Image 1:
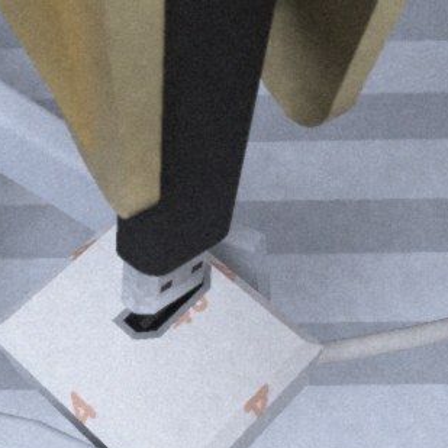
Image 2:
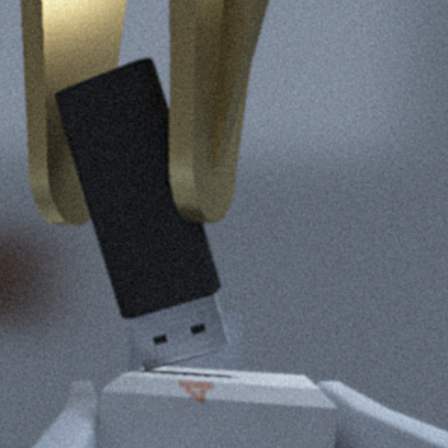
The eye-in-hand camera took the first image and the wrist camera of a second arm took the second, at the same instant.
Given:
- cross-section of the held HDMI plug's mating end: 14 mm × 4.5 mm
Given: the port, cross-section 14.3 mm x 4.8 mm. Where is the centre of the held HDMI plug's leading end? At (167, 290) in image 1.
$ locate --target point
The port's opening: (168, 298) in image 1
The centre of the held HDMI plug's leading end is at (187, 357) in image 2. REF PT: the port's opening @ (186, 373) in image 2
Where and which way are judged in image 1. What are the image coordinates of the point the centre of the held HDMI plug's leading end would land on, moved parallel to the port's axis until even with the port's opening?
(168, 298)
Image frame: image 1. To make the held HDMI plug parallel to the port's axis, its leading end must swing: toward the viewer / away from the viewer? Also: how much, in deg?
18° away
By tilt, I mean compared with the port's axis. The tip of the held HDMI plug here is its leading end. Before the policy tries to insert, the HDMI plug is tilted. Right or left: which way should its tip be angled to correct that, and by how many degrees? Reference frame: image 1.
Right, 10 degrees
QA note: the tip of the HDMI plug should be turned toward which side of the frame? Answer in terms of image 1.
Right
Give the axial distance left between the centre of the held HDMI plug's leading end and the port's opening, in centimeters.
0.3
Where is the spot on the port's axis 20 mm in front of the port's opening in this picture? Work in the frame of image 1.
(160, 223)
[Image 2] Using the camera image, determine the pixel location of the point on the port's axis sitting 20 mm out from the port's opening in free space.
(194, 249)
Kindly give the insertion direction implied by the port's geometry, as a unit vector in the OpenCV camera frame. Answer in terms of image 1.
[0.00, 0.35, 0.94]
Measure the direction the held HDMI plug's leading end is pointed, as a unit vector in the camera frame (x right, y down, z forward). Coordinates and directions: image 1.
[-0.13, 0.63, 0.76]
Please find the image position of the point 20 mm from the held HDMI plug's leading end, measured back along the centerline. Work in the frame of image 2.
(152, 238)
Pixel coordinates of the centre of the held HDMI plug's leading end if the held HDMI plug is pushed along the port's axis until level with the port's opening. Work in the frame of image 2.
(186, 373)
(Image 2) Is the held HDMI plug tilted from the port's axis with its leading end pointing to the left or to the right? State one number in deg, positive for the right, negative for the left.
20
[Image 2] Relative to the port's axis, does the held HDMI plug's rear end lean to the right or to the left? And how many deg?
20° left
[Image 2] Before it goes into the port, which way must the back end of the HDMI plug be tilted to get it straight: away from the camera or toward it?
The back end must be tilted 6° away from the camera.
